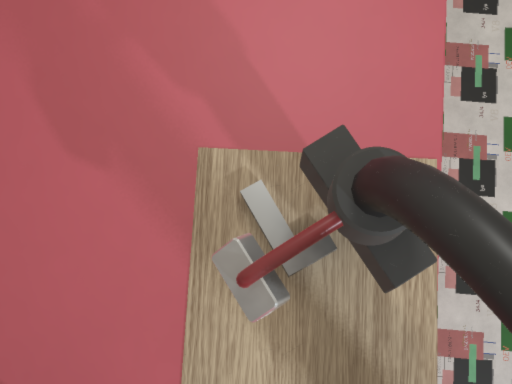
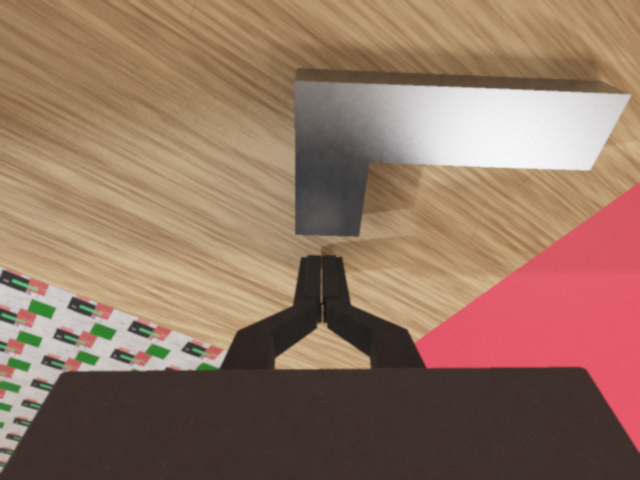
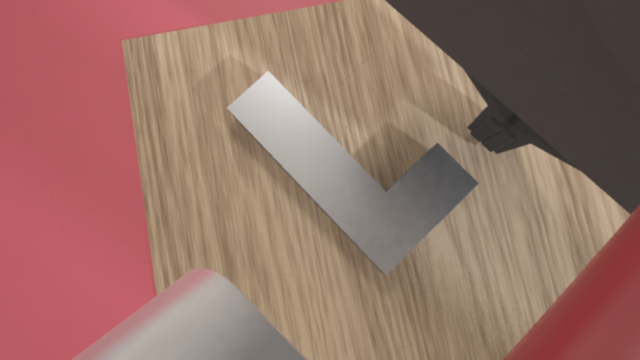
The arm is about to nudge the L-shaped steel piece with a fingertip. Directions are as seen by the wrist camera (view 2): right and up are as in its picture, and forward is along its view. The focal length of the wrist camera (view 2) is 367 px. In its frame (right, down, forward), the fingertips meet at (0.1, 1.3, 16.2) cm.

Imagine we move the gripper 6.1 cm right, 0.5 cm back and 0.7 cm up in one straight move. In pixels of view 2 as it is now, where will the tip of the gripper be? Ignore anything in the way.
(465, 253)

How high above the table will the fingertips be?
0.6 cm

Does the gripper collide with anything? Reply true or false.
false
